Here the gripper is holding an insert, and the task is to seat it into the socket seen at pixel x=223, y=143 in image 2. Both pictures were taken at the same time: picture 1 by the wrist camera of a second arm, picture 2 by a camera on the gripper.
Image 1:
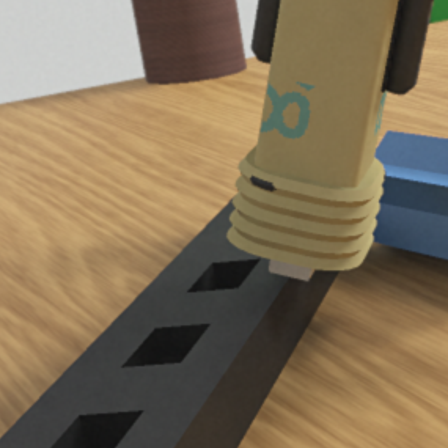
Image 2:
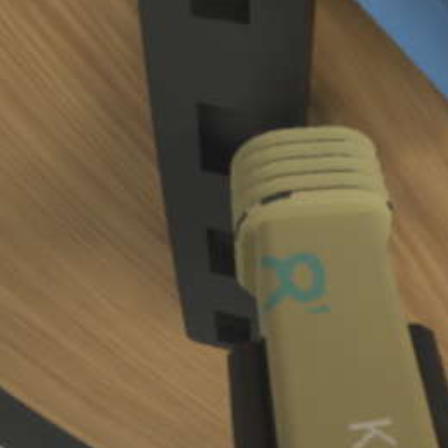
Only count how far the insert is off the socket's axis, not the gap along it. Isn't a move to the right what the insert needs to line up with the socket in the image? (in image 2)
No
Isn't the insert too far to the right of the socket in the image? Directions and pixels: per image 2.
Yes
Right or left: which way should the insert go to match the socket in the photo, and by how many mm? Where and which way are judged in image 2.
Left, 15.2 mm
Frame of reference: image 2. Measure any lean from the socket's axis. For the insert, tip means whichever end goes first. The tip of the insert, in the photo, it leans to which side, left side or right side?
left
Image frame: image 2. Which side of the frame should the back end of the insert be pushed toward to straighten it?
Left
